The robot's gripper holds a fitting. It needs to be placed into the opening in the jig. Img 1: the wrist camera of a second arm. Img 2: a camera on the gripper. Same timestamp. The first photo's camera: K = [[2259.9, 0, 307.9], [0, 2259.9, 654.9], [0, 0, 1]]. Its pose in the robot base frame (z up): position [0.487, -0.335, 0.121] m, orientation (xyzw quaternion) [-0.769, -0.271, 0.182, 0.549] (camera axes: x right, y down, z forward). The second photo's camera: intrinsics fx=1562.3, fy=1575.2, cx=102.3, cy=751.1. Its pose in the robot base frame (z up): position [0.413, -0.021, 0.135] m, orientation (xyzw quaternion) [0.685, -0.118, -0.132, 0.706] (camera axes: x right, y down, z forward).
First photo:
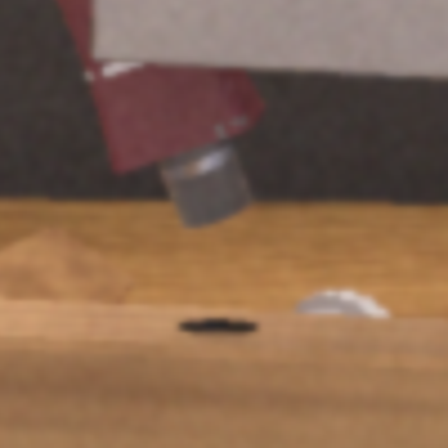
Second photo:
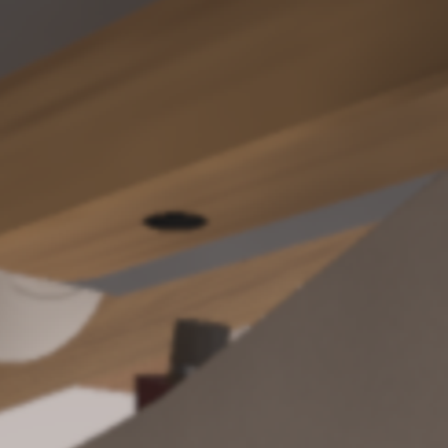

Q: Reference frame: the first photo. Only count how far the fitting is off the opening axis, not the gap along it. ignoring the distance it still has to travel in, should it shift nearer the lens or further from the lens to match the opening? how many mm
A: further from the lens, 3.9 mm
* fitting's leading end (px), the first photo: (218, 214)
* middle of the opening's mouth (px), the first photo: (218, 326)
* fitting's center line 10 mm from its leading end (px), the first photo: (175, 102)
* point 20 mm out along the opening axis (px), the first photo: (219, 93)
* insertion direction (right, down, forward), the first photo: [-0.02, 0.94, 0.33]
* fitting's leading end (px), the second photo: (203, 323)
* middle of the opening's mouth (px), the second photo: (175, 221)
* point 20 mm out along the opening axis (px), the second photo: (172, 408)
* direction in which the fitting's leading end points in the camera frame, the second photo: [0.13, -0.92, -0.37]
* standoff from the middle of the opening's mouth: 10.3 mm
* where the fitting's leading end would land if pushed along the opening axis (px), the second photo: (204, 227)
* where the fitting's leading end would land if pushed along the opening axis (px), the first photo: (217, 335)
